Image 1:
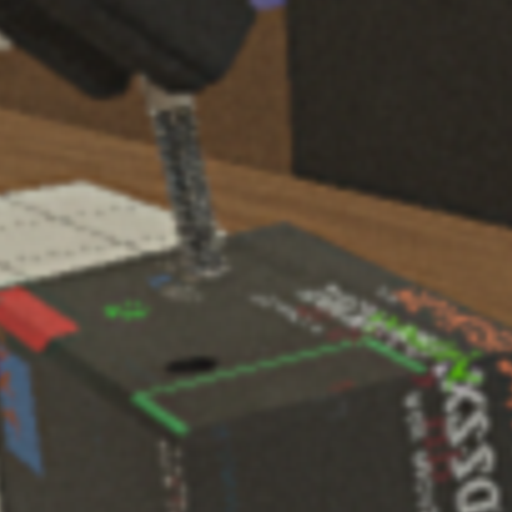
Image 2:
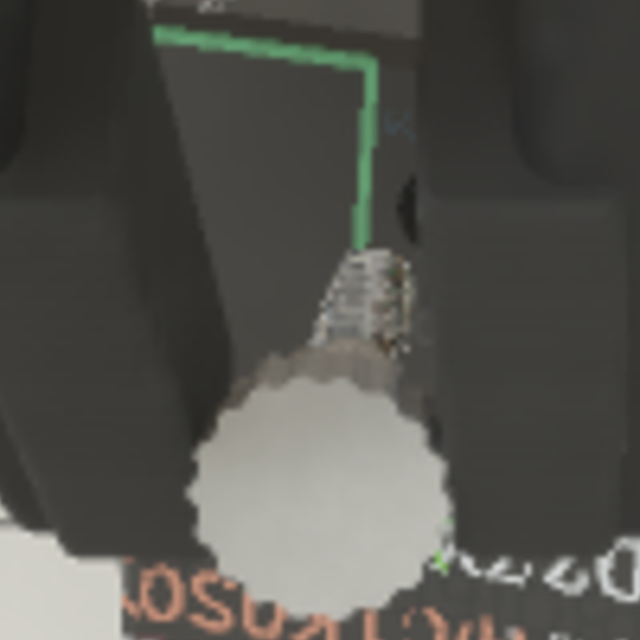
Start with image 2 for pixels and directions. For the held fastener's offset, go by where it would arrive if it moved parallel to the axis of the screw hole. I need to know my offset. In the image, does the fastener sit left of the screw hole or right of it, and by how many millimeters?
Left of it, 2.3 mm
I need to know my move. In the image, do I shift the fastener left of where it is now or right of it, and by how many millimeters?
Right of it, 2.3 mm
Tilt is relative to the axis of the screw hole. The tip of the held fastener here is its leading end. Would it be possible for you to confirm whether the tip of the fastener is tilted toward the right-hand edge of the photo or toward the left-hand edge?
It is tilted toward the left-hand edge.
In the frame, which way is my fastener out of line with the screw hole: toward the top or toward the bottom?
bottom
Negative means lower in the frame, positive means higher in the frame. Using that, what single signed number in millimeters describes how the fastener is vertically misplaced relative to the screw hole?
-2.0 mm
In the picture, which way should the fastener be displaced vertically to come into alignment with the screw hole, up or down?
Up
